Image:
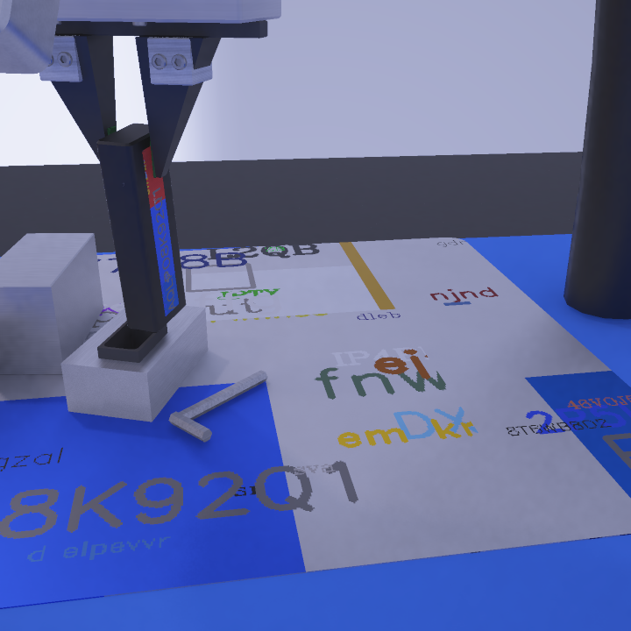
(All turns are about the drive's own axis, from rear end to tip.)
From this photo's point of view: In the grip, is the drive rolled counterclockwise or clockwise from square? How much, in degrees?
Clockwise, 7.2°
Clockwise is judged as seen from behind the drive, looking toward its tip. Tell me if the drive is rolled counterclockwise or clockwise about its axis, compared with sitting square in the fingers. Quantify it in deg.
Clockwise, 7.2°
